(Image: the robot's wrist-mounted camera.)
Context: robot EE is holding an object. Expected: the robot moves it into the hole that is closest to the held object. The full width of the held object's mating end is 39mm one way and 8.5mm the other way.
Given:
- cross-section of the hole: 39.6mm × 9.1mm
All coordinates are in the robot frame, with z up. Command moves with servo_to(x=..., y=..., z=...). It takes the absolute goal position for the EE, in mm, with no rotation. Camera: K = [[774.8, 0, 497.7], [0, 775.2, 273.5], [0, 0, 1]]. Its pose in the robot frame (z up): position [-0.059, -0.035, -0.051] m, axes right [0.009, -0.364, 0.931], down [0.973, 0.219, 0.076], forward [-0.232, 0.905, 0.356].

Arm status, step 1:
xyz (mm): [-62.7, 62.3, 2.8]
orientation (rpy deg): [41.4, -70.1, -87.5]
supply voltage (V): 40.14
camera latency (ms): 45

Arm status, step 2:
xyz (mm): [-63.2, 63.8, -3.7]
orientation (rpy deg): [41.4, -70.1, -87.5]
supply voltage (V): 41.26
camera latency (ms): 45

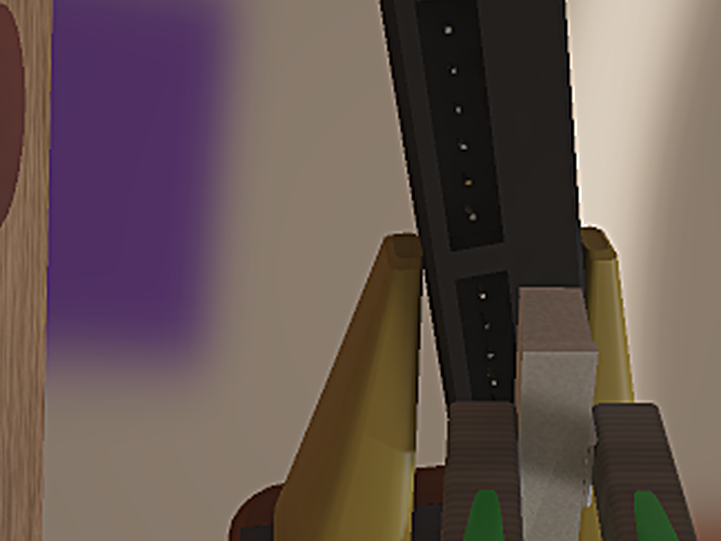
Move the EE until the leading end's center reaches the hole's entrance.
servo_to(x=-69.3, y=87.6, z=-2.4)
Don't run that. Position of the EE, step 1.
[-62.7, 62.3, 2.8]
